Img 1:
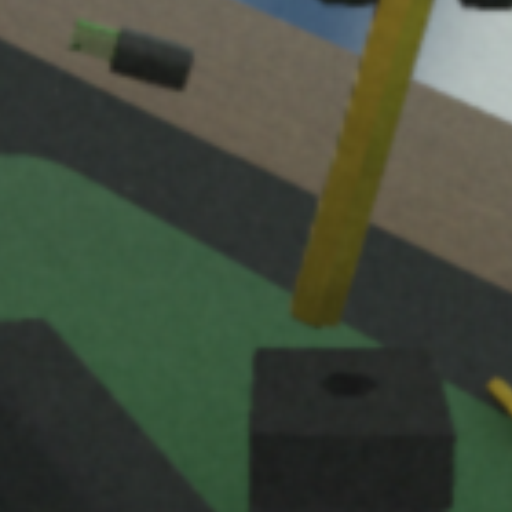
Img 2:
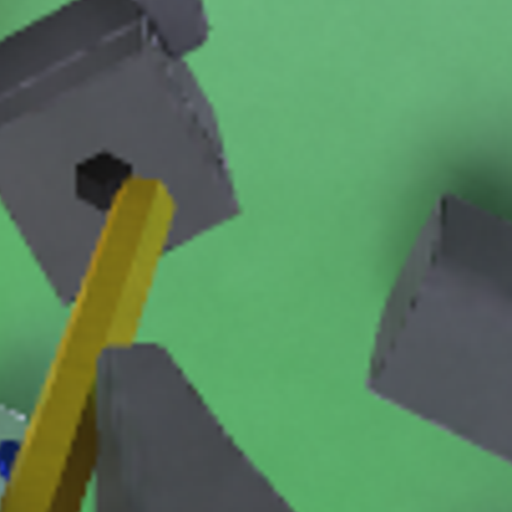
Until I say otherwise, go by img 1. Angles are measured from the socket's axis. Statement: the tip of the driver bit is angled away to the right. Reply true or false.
false
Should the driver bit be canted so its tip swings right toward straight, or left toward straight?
Right
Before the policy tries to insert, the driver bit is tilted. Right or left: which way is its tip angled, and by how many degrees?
Left, 15 degrees
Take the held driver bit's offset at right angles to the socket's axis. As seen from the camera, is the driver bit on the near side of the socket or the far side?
far
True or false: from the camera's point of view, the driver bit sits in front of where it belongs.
False
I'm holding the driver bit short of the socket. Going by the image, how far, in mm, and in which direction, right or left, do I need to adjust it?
2.8 mm, right
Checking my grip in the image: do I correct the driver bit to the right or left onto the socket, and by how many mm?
Right, 2.8 mm
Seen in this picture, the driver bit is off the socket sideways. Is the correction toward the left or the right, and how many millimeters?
Toward the right, 2.8 mm
